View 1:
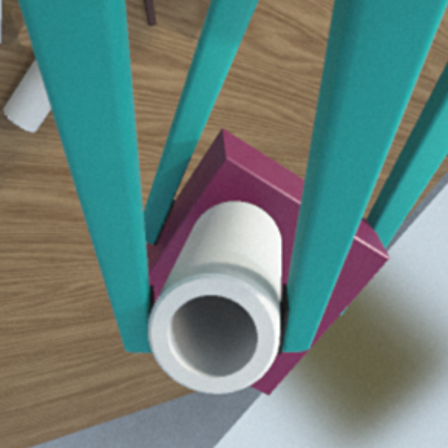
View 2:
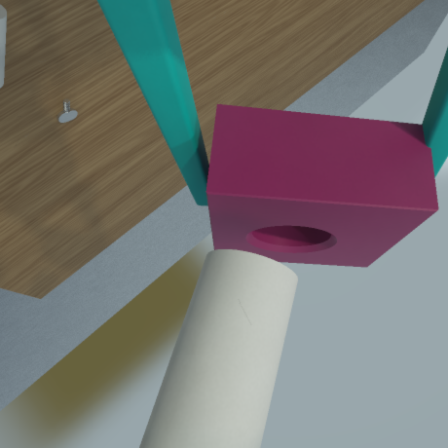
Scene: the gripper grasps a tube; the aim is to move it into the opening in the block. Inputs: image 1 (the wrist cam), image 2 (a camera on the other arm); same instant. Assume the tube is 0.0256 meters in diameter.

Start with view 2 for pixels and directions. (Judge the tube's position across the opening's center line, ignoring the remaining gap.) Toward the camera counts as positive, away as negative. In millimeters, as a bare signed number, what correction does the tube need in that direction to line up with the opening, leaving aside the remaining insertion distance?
-18.9
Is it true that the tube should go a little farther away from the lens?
Yes
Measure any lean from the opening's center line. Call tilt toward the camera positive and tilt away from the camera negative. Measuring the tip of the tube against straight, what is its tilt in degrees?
-5°
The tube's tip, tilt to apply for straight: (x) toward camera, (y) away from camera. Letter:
x
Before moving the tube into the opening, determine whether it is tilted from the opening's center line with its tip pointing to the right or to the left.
right
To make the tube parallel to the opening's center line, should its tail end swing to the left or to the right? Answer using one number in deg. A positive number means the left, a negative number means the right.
-11
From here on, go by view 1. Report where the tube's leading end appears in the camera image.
(235, 247)
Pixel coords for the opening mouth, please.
(234, 289)
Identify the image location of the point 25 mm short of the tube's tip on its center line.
(227, 276)
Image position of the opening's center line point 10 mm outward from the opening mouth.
(235, 306)
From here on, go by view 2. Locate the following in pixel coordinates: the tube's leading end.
(252, 269)
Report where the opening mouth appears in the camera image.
(291, 240)
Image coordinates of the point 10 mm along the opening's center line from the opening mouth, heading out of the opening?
(290, 271)
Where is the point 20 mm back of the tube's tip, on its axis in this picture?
(230, 345)
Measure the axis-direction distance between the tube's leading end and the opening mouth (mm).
14.4 mm
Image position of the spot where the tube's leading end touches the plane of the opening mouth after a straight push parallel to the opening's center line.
(255, 219)
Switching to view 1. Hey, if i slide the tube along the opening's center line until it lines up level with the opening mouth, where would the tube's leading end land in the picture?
(232, 225)
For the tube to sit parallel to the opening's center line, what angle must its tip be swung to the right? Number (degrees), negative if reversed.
-6
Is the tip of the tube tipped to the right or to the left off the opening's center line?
right
